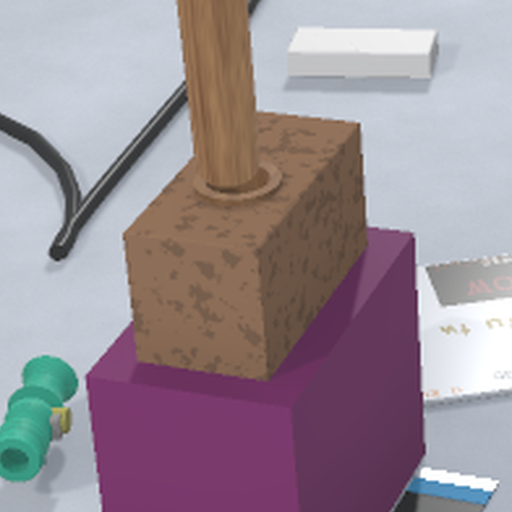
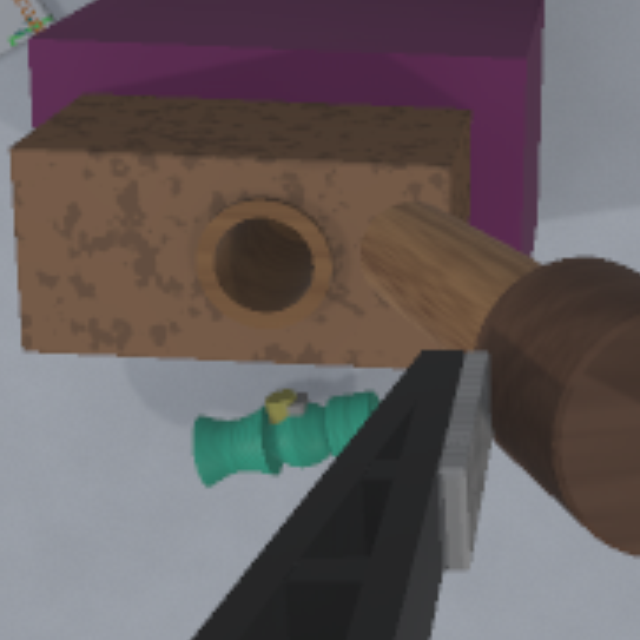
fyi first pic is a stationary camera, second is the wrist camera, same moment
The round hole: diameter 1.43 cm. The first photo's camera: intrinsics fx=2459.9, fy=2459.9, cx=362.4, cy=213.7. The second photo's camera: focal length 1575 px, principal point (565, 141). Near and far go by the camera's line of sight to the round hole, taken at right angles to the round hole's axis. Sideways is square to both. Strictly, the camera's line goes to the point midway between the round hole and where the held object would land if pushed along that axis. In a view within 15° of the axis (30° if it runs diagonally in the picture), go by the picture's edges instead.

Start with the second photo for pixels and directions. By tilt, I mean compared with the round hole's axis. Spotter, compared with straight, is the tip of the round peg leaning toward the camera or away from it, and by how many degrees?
Away from the camera, 19°
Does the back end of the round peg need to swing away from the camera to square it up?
Yes
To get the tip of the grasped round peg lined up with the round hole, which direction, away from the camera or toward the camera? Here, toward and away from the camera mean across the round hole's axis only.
Away
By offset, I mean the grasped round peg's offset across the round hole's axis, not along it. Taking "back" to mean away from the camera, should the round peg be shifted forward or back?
back
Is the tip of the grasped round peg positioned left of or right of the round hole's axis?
Right
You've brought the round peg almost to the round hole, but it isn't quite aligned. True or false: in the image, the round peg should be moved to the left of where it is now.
True
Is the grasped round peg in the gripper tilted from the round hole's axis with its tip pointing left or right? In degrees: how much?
15° left
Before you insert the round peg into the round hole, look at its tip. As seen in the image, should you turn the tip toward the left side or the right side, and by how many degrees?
The right side, 15 degrees
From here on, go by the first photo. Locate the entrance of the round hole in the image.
(237, 179)
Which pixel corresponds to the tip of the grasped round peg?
(228, 167)
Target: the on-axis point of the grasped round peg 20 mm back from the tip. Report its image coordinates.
(222, 104)
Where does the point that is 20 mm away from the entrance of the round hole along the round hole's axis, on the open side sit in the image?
(230, 96)
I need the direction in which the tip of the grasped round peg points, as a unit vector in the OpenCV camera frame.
[0.02, 0.62, 0.78]
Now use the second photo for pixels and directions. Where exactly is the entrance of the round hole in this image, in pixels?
(263, 265)
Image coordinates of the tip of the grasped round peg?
(407, 251)
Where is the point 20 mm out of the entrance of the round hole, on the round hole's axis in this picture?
(230, 318)
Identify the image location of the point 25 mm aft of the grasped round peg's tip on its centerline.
(460, 287)
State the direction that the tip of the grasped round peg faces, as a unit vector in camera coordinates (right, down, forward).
[-0.34, -0.10, 0.94]
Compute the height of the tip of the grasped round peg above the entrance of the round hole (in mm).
15.2
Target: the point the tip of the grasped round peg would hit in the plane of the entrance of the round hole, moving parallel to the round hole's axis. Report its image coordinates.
(422, 214)
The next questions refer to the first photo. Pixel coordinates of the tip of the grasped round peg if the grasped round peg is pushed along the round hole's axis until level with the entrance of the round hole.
(234, 231)
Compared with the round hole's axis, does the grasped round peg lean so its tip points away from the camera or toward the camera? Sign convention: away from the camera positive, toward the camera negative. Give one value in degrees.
+24
